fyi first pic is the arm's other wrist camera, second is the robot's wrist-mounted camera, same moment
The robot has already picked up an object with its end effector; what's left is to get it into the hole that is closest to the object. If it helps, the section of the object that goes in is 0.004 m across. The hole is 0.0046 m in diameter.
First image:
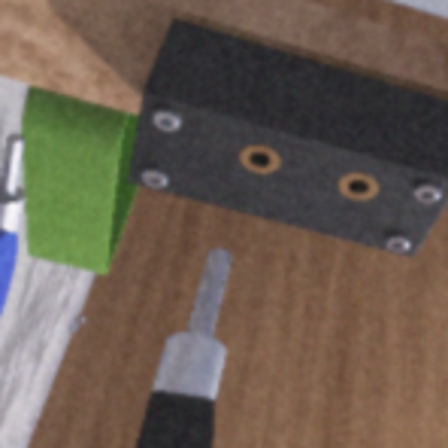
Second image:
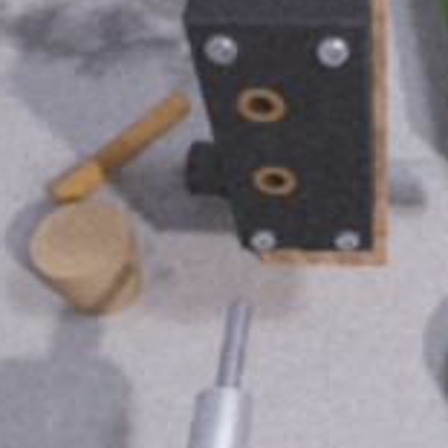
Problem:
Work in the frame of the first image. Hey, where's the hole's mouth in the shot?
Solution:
x=260, y=159
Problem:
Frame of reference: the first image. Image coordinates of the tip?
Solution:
x=220, y=252
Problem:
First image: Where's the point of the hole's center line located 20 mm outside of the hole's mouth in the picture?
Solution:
x=239, y=242
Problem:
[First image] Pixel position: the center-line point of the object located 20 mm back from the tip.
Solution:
x=192, y=359
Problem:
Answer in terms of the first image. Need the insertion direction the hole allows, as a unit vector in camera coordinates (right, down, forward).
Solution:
[0.08, -0.69, 0.72]
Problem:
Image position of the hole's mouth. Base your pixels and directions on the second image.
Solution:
x=274, y=180
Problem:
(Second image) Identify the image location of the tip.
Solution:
x=241, y=302
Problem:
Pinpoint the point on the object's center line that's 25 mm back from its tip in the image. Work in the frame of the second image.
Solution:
x=218, y=442
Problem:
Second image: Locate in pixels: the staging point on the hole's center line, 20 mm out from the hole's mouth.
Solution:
x=261, y=267
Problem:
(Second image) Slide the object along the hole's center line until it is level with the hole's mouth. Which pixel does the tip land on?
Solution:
x=259, y=190
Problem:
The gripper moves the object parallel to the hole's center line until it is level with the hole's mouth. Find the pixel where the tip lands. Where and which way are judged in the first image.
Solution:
x=249, y=144
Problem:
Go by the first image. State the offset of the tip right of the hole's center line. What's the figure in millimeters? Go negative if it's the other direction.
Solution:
-3
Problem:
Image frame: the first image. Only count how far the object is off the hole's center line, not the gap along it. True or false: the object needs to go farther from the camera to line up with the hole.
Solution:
True
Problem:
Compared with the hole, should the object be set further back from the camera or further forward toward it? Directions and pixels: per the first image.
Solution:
Further back
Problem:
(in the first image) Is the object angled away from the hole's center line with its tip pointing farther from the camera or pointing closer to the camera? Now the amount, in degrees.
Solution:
0.0 degrees
